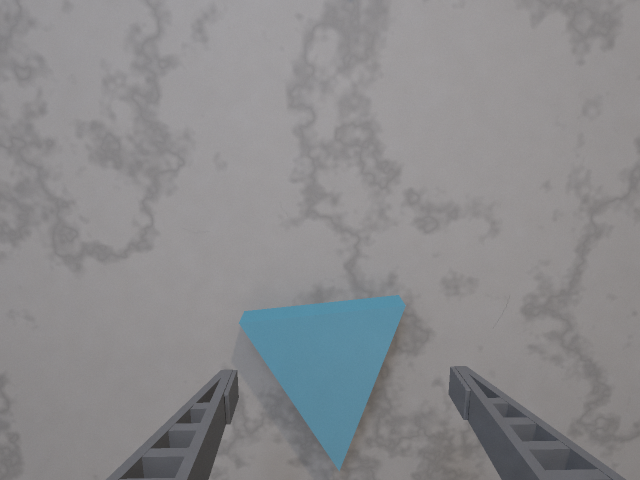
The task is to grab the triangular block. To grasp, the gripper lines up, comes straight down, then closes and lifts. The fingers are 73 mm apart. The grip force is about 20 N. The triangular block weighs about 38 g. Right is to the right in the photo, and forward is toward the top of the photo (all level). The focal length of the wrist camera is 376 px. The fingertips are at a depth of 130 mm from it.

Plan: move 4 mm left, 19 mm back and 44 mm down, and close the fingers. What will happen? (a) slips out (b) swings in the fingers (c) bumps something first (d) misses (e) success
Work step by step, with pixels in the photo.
Open fingertips: [250, 366] and [405, 364]
Their height above the table: 10 mm
Way in: clear.
The fingers overlap it by 4 mm from their tips.
Width at the pads: 53 mm
Once gripped, the pads press on it about 25° from head-on.
Weight: about 38 g
Center of mass: [327, 362], 1 mm horizontally from the middle of where it's gripped
The pads can hold that.
Answer: e

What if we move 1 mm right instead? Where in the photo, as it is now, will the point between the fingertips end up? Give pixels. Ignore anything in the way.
[347, 381]

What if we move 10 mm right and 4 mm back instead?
[371, 393]

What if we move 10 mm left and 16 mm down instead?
[316, 359]
